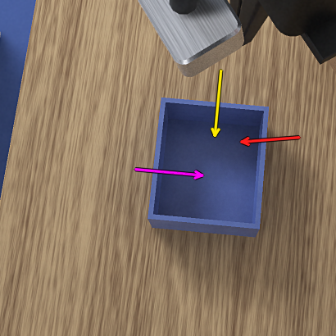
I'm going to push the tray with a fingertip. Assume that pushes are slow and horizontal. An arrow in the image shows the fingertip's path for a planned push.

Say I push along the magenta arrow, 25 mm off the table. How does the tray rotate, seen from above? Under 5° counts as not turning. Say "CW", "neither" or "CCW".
CCW
